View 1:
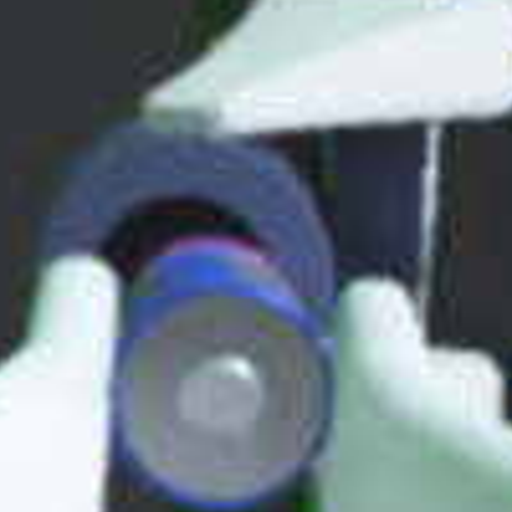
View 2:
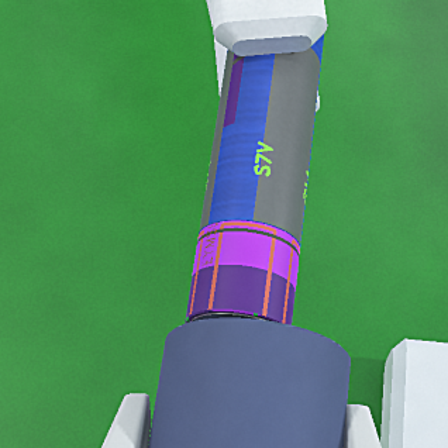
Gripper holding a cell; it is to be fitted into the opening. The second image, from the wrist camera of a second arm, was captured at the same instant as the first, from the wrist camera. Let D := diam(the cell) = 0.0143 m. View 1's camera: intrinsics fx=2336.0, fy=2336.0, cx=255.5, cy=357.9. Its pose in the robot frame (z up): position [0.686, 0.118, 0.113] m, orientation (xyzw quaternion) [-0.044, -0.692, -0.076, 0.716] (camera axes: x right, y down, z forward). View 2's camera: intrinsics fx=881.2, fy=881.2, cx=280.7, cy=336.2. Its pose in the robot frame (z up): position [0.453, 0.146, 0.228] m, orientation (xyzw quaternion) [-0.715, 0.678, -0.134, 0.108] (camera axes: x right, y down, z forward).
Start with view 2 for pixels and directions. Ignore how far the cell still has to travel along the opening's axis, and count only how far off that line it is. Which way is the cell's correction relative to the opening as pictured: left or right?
Right
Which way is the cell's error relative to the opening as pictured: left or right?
Left
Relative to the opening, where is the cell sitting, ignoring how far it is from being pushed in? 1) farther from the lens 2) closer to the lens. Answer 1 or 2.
2
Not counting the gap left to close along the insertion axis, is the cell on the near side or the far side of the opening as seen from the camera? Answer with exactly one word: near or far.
near
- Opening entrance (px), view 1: (182, 284)
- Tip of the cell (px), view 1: (207, 323)
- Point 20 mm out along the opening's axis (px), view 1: (184, 304)
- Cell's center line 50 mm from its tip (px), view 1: (222, 397)
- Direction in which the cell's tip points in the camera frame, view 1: [-0.04, -0.11, 0.99]
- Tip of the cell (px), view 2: (237, 331)
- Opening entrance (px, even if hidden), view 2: (258, 350)
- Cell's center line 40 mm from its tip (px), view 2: (270, 82)
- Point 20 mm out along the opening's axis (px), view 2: (274, 219)
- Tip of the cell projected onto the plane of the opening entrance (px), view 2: (236, 343)
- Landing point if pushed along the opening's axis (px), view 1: (206, 321)
